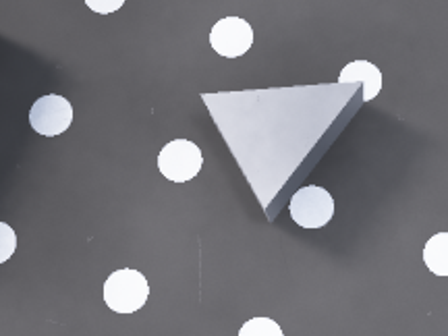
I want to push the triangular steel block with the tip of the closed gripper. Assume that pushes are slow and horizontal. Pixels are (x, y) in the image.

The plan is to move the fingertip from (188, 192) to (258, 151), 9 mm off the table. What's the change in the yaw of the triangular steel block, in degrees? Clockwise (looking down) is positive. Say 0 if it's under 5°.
0
